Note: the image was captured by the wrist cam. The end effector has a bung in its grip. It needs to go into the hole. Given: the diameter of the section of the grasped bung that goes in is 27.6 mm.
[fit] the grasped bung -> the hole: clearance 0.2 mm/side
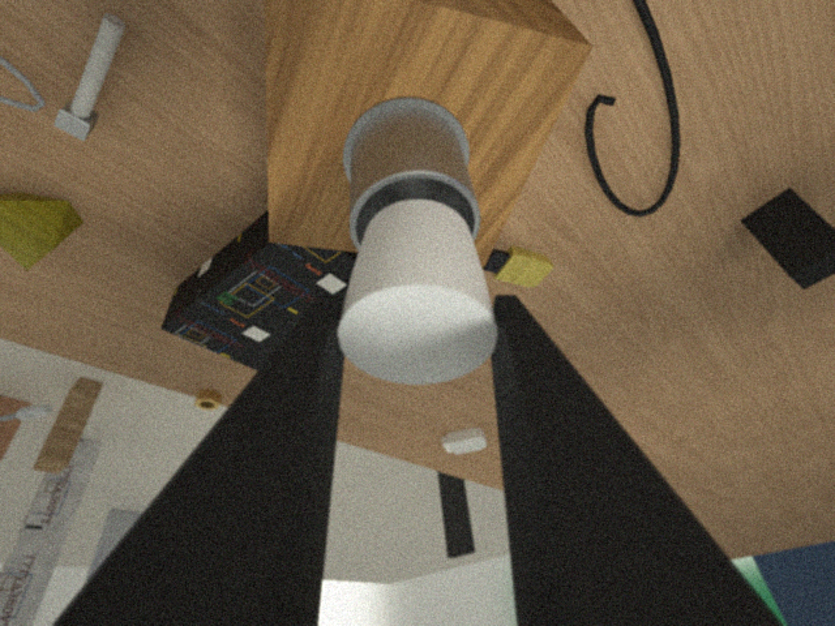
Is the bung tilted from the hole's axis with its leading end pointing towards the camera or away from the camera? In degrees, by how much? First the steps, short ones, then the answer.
Leading end at [417, 245]
20 mm back along its center line: [417, 310]
If it were straight, that would be at [426, 313]
The difference has a component of 3.8 px towards the camera
At about 3.16 px/mm, that's 3.8 / 3.16 = 1.2 mm
Its rear end leans asin(1.2 / 20) = 3° that way, so its leading end points away from the camera
So: 3° away

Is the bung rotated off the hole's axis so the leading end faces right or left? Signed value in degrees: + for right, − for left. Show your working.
Leading end at [417, 245]
20 mm back along its center line: [417, 310]
If it were straight, that would be at [426, 313]
The difference has a component of 8.3 px left
At about 5.05 px/mm, that's 8.3 / 5.05 = 1.6 mm
Its rear end leans asin(1.6 / 20) = 5° that way, so its leading end points right
So: 5

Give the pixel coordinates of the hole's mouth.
[415, 229]

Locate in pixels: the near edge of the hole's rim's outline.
[409, 178]

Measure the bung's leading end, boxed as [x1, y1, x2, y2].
[364, 199, 471, 283]

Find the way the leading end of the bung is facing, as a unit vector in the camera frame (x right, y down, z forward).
[0.00, -0.73, 0.68]

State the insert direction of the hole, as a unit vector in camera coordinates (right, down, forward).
[-0.09, -0.76, 0.64]

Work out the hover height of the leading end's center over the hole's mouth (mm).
5.3

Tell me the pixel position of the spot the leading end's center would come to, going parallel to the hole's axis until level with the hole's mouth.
[415, 230]
